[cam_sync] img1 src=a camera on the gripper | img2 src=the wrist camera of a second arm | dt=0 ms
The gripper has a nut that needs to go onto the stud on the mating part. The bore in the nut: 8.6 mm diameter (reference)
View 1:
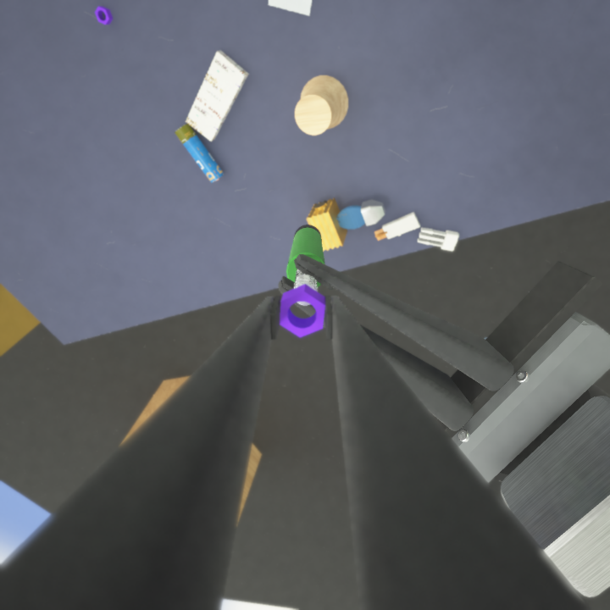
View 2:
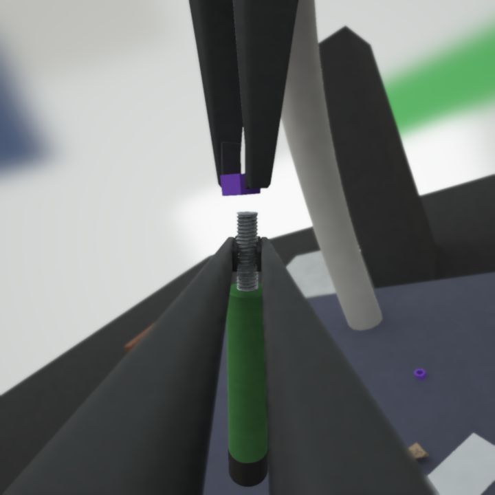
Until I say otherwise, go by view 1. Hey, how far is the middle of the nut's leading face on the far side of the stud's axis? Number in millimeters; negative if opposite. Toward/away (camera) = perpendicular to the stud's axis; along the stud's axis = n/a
1.8

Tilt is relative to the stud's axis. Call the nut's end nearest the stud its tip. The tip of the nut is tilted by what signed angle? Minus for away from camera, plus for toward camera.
+3.0°

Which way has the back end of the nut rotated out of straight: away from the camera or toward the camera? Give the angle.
Away from the camera, 3.0°
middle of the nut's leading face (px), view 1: (303, 305)
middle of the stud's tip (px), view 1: (305, 294)
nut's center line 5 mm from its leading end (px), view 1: (302, 312)
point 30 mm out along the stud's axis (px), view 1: (303, 332)
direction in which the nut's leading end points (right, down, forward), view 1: [0.03, -0.36, 0.93]
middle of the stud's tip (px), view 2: (247, 212)
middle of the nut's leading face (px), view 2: (241, 194)
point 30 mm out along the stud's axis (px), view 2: (246, 120)
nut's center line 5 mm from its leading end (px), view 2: (240, 179)
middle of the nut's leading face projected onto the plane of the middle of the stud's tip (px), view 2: (242, 212)
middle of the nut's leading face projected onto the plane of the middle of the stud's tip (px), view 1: (303, 299)

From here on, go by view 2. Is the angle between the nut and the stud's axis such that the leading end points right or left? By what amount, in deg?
3.6 degrees right

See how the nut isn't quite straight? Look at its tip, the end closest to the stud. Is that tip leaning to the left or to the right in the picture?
Right
